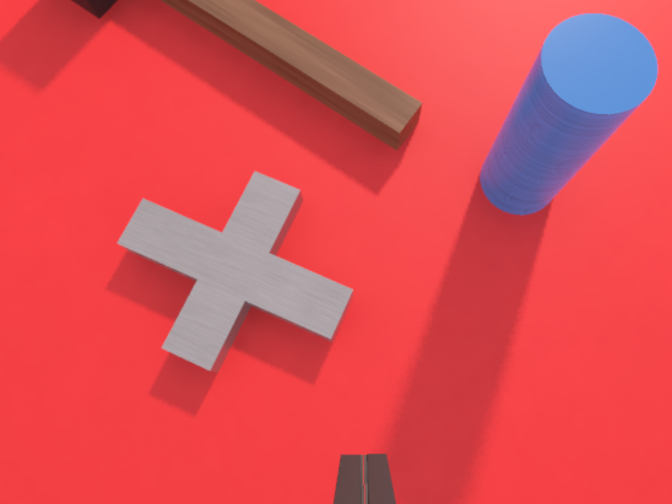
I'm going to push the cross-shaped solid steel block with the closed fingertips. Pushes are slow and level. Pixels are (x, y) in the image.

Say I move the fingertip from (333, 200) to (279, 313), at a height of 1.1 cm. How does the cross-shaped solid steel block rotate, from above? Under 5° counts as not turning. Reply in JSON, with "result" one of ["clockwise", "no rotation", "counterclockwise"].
{"result": "clockwise"}
